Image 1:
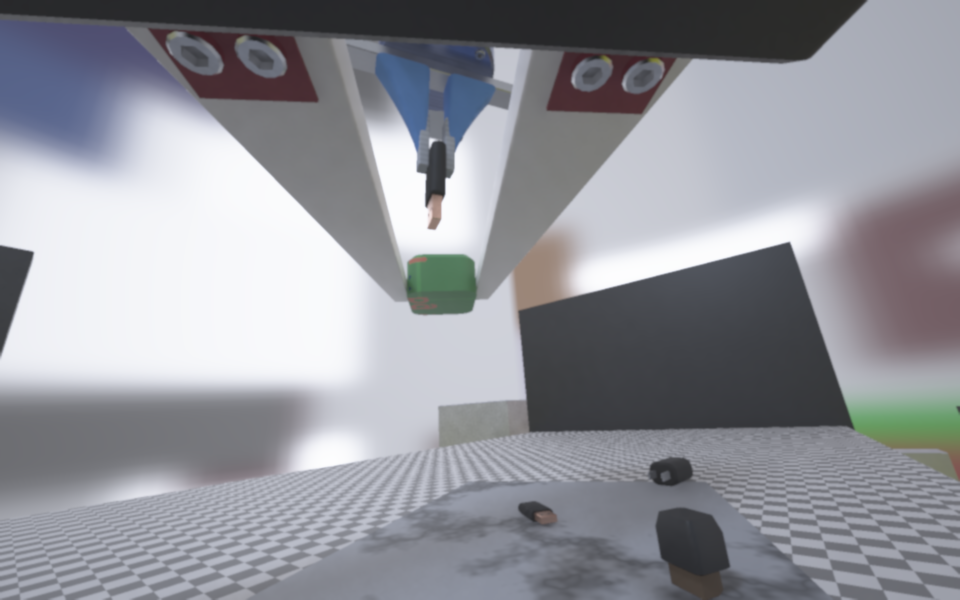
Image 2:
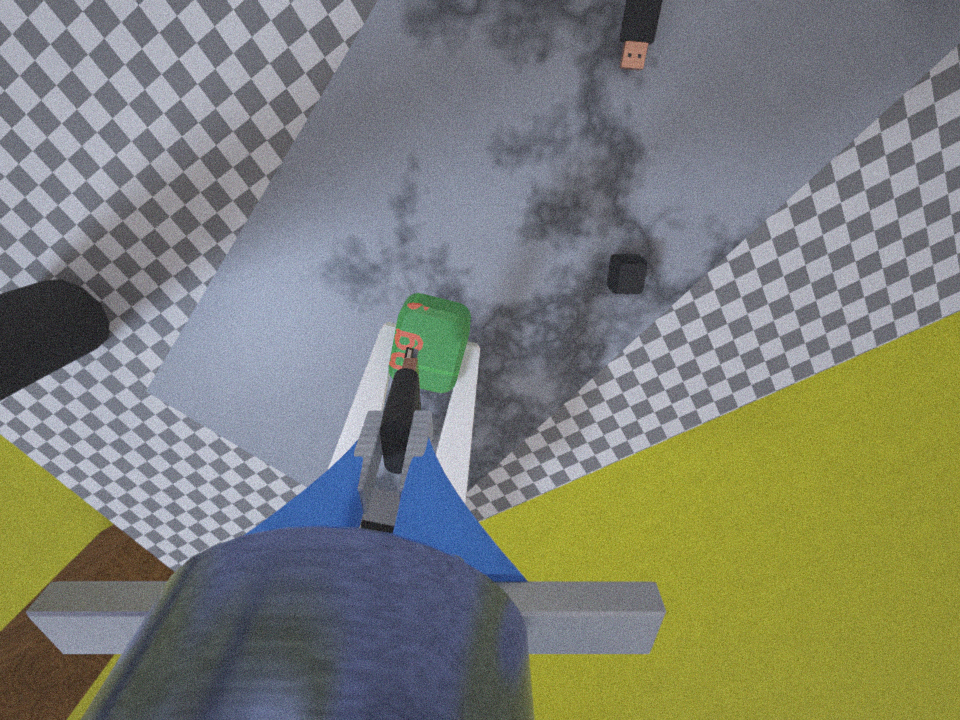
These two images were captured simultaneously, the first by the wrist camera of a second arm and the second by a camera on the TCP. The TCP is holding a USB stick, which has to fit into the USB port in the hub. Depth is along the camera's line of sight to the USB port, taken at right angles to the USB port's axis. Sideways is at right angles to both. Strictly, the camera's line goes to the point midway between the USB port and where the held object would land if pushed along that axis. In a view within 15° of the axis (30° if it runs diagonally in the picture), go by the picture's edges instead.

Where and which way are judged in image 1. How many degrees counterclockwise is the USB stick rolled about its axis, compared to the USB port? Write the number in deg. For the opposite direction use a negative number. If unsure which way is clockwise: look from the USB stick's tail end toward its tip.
+14
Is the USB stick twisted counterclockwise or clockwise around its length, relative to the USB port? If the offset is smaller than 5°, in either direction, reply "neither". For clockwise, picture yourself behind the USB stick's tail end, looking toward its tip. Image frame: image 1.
counterclockwise
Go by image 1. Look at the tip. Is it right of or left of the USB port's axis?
right
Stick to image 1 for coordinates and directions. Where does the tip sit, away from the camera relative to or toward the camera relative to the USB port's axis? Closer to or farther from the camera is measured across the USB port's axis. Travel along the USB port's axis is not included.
away
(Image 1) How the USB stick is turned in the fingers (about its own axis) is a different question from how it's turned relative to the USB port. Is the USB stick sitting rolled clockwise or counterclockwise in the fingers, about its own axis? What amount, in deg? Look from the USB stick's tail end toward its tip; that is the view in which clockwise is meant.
0°
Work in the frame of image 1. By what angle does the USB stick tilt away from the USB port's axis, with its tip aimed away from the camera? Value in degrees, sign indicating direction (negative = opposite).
+2
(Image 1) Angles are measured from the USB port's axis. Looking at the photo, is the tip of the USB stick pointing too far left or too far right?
It's pointing too far left.
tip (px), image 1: [434, 224]
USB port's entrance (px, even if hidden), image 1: [427, 263]
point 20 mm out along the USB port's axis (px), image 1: [426, 221]
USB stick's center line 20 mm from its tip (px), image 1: [435, 186]
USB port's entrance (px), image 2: [409, 362]
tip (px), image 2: [412, 373]
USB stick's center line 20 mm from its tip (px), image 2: [404, 407]
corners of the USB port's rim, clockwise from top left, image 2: [406, 346], [418, 349], [412, 377], [400, 374]
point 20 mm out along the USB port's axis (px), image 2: [400, 387]
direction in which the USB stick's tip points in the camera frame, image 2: [-0.02, -0.48, 0.88]
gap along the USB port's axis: 22.5 mm
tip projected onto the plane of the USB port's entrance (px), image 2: [421, 346]
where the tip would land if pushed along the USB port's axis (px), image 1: [435, 270]
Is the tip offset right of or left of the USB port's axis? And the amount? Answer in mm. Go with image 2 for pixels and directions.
right, 2.2 mm
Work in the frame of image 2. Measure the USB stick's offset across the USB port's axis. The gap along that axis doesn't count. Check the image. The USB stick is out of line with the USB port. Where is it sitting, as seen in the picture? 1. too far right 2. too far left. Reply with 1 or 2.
1
